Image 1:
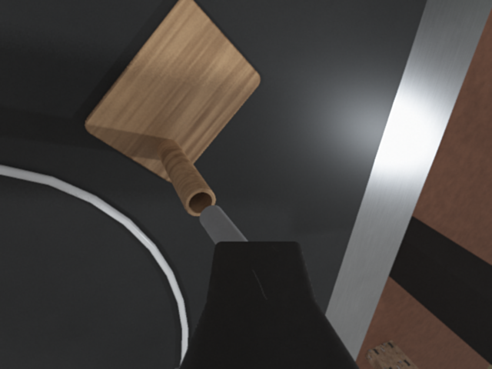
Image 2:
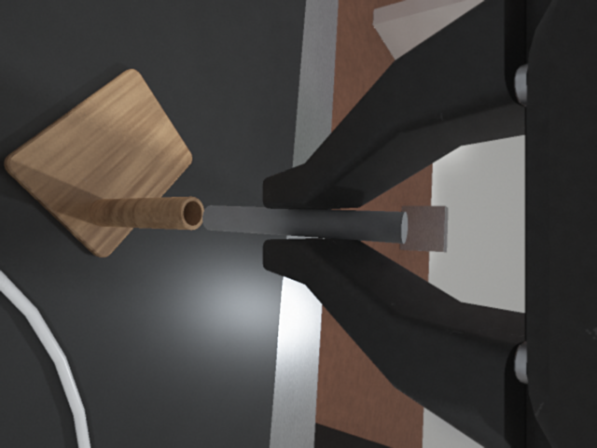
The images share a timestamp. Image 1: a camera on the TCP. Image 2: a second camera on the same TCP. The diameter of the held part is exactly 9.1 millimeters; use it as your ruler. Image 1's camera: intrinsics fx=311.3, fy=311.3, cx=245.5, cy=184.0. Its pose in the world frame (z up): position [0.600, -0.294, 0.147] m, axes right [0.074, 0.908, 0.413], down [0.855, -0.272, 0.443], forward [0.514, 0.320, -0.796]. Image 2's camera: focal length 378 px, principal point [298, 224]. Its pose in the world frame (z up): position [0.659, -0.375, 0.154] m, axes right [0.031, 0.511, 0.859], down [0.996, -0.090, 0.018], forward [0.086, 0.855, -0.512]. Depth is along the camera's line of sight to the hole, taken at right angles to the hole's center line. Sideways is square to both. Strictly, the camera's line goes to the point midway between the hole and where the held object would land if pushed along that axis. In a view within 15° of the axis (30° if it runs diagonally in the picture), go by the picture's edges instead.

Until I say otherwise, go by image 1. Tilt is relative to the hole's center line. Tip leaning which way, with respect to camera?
Toward the camera.
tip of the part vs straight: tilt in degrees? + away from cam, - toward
-3°
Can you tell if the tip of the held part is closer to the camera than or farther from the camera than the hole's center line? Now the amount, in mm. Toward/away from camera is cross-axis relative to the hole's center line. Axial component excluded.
Farther, 2.1 mm
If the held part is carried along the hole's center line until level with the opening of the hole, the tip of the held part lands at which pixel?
[204, 205]
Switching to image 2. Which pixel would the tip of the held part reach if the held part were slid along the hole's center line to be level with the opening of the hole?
[196, 217]
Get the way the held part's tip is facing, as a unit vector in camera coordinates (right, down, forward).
[-0.90, -0.05, 0.44]
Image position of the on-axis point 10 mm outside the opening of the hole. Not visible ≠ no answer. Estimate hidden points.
[212, 213]
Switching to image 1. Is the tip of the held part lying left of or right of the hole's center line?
Right
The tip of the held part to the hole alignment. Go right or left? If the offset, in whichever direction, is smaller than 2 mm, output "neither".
neither
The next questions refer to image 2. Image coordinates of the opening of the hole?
[192, 213]
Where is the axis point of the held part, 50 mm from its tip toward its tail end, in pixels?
[339, 224]
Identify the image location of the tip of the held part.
[210, 217]
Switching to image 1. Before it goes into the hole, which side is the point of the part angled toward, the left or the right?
It's angled toward the left.
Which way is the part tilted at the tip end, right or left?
Left
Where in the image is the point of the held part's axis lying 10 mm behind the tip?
[222, 230]
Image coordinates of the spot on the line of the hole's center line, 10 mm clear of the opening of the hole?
[208, 216]
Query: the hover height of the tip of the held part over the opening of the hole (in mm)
7.5 mm
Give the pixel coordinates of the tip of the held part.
[210, 215]
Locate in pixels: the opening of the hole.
[200, 202]
